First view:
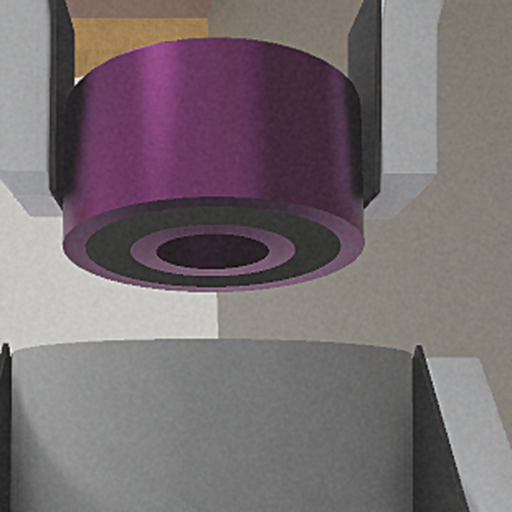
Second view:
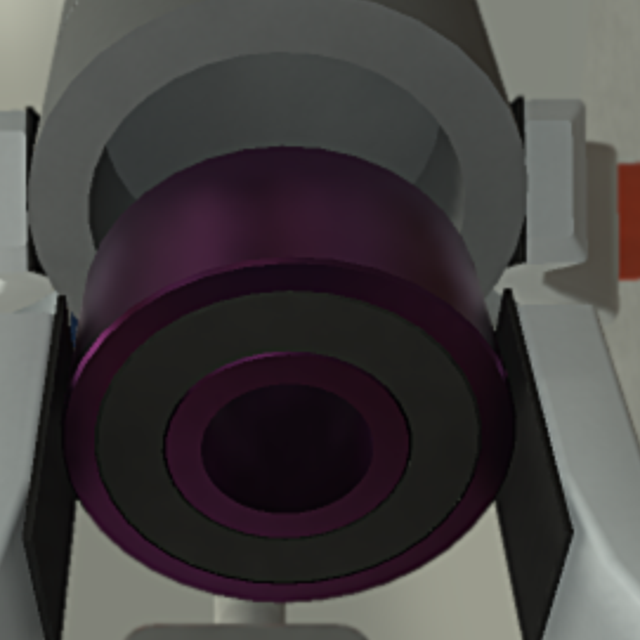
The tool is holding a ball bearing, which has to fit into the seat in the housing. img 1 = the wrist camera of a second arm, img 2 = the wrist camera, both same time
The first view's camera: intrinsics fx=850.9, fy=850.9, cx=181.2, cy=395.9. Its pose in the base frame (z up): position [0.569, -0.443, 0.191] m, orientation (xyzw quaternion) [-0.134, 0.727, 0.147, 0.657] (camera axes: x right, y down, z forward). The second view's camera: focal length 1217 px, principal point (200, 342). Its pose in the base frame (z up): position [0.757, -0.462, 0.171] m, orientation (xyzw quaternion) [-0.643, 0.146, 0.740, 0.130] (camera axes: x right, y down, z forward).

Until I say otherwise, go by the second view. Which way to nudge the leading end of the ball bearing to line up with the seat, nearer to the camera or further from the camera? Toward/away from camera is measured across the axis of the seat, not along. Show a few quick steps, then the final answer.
The second view: leading end at (279, 324), seat at (275, 219)
The first view: leading end at (212, 252), seat at (210, 357)
Let g be the gap along the axis, d the offset away from the second view's camera, and s the offset to the right in the second view
s ≈ -0.1 mm
In the second view it looks 8.8 mm out along the axis: 0.6 g + 0.8 d = 8.8
In the first view it looks 11.8 mm out along the axis: 1.0 g + 0.08 d - 0.01 s = 11.8
Solving: g = 11.6 mm, d = 2.3 mm
=> nearer
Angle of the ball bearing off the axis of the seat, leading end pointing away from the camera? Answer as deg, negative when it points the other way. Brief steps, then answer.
Leading end at (279, 324)
10 mm back along its center line: (284, 399)
If it were straight, that would be at (284, 410)
The difference has a component of 10.3 px nearer to the camera
At about 8.96 px/mm, that's 10.3 / 8.96 = 1.1 mm
Its tail end leans asin(1.1 / 10) = 6° that way, so its leading end points further from the camera
=> 6
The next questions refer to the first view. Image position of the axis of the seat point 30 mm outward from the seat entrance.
(212, 98)
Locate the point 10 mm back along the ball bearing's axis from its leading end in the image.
(212, 168)
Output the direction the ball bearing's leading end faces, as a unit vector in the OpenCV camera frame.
[0.00, 0.99, -0.15]
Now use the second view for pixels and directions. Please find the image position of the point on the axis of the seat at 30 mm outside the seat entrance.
(288, 471)
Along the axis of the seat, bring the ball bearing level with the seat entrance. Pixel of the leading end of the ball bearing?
(275, 239)
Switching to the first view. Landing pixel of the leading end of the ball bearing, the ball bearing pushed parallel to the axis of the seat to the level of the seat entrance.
(211, 356)
